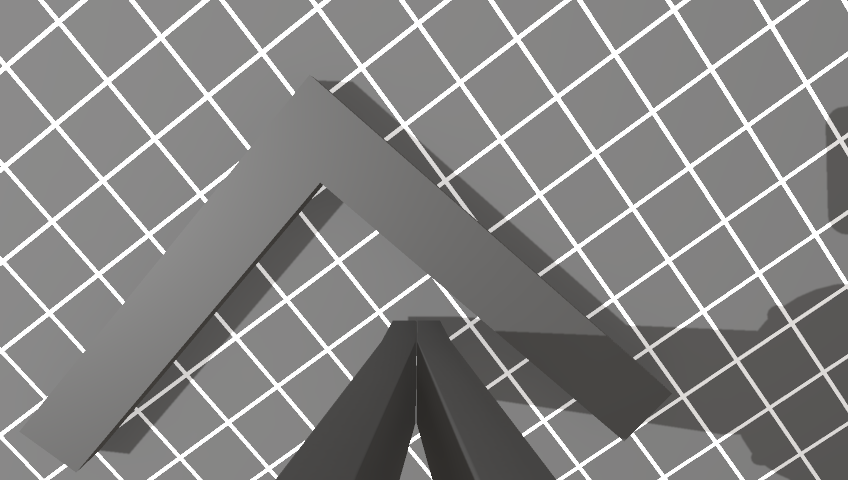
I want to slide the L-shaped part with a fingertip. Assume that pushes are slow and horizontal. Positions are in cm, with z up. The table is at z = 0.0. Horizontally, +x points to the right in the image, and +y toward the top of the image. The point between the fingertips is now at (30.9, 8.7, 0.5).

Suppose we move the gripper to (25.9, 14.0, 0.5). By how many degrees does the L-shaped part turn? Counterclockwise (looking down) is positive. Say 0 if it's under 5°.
0
